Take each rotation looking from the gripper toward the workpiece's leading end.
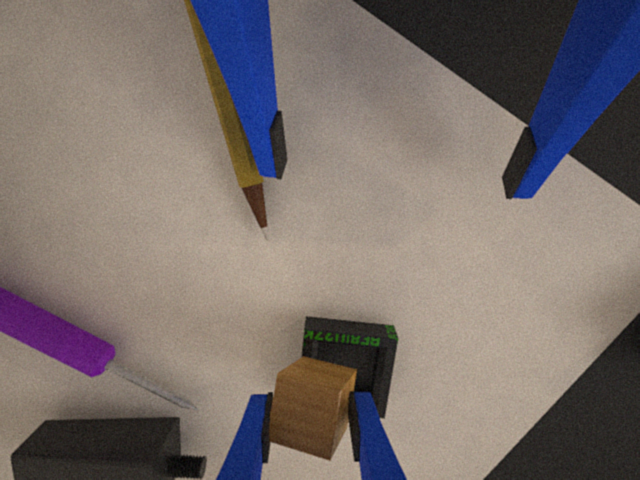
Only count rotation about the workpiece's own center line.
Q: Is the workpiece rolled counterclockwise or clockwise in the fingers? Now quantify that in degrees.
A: clockwise, 10 deg

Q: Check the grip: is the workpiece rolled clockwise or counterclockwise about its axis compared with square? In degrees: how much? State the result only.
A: clockwise, 10 deg
